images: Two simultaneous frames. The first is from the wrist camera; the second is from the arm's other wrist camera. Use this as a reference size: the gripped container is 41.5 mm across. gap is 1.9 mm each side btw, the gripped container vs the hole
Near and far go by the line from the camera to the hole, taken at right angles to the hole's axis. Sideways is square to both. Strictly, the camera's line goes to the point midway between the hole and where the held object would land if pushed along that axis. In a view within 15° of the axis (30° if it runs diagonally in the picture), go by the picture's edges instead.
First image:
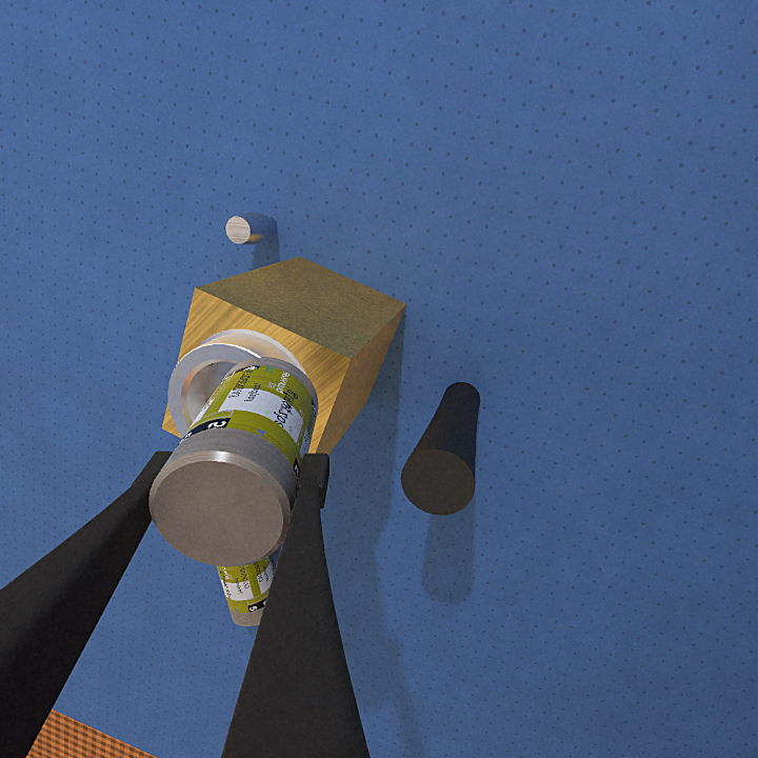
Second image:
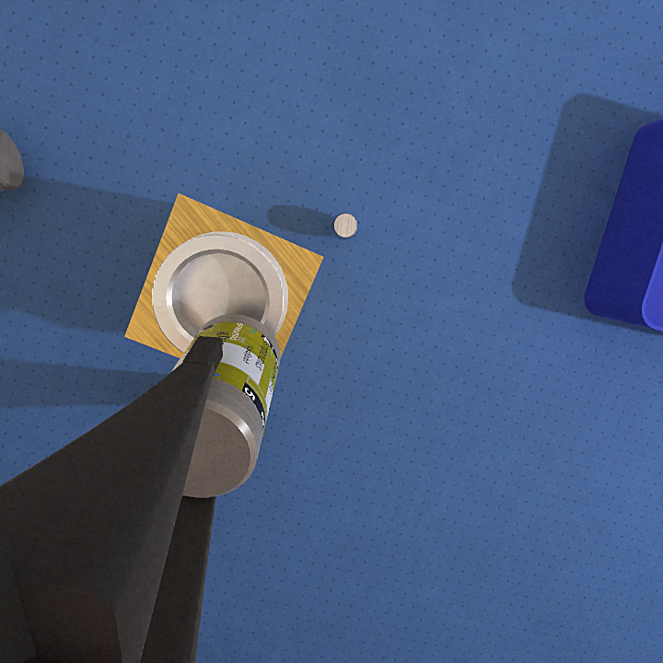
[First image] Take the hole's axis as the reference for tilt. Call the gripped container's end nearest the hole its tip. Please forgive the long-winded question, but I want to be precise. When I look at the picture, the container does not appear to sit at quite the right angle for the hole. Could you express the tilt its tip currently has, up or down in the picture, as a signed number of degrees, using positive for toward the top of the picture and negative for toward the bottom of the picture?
+12°
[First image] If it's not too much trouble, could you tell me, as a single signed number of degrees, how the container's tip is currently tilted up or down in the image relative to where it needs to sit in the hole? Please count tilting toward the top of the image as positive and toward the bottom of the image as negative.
+12°
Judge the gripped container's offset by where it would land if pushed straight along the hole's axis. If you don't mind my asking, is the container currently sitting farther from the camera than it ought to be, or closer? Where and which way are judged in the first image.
closer
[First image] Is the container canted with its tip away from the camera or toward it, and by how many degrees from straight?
Tip away from the camera, 8°
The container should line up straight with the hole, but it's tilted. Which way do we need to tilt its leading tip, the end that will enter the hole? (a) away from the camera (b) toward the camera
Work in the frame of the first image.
b
